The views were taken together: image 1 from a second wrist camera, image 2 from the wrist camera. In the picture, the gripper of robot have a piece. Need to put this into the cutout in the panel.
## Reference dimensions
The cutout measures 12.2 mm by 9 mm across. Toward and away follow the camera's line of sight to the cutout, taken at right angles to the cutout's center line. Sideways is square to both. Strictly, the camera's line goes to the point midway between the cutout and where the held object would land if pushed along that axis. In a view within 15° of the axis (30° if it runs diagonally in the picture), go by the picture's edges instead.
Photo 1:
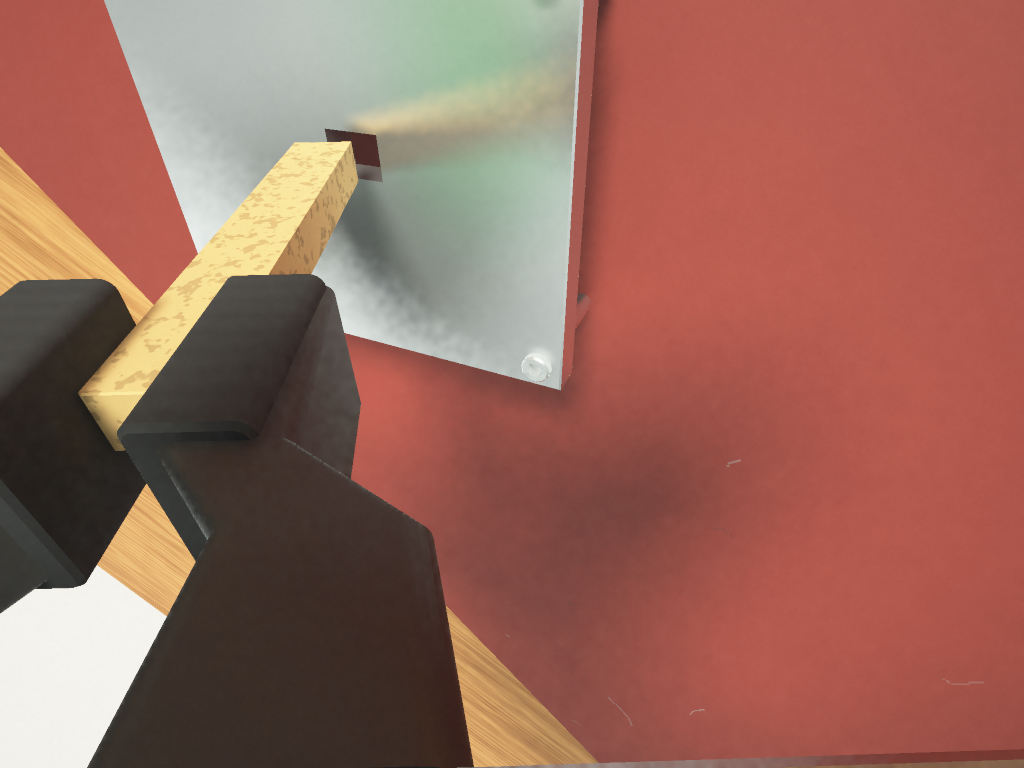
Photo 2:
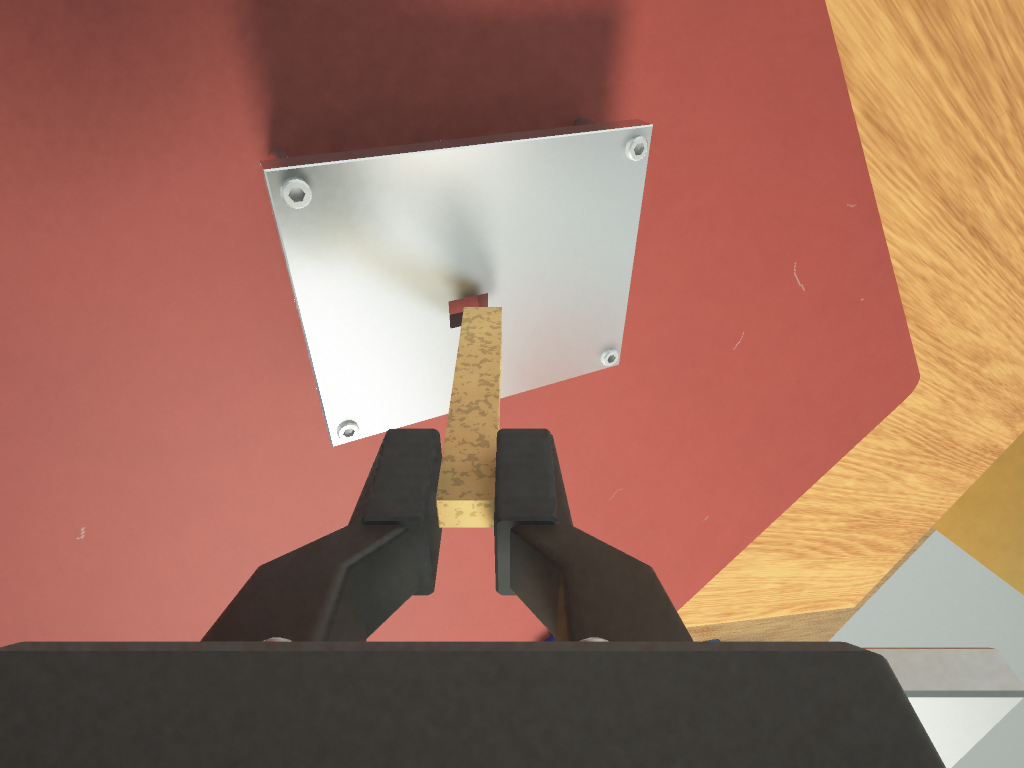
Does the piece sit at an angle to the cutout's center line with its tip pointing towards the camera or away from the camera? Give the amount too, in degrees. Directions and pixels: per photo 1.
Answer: 23° away
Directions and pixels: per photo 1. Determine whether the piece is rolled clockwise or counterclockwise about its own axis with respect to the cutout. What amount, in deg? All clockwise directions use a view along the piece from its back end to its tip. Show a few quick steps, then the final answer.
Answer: Across its tip, its midline runs from [299, 162] to [355, 161]
Matched to the cutout, that would run from [299, 162] to [355, 161]
So it's rolled about 0°
So: 0°
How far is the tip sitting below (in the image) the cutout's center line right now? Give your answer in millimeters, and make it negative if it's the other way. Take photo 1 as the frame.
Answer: -0.9
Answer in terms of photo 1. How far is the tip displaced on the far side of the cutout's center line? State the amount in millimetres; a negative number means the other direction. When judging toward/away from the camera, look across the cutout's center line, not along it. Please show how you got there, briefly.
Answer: Photo 1: tip at [327, 161], cutout at [353, 155]
Photo 2: tip at [483, 318], cutout at [469, 310]
Let g be the gap along the axis, d the offset away from photo 1's camera, and s the offset downward in photo 1
s ≈ -0.9 mm
In photo 1 it looks 5.1 mm out along the axis: 0.66 g + 0.75 d = 5.1
In photo 2 it looks 1.8 mm across the axis (right is positive): 0.99 d + 0.15 s = 1.8
Solving: g = 5.5 mm, d = 2.0 mm
So: 2.0
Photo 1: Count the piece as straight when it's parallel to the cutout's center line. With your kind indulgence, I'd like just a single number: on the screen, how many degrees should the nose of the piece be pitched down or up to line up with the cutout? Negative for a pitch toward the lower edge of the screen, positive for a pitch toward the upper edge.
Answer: -11°
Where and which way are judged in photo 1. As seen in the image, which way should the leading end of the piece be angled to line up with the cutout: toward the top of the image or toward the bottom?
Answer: bottom
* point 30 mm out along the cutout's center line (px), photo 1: [241, 207]
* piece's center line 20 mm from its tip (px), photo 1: [300, 202]
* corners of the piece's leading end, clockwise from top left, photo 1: [294, 142], [351, 141], [358, 180], [304, 181]
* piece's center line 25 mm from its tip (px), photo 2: [479, 366]
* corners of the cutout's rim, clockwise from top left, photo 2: [448, 301], [487, 292], [488, 319], [450, 328]
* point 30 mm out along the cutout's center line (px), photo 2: [513, 363]
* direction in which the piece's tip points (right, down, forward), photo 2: [0.00, -0.58, 0.82]
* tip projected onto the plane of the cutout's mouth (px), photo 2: [475, 309]
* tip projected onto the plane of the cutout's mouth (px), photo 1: [344, 154]
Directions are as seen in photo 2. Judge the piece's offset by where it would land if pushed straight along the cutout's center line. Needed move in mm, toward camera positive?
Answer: 1.2 mm
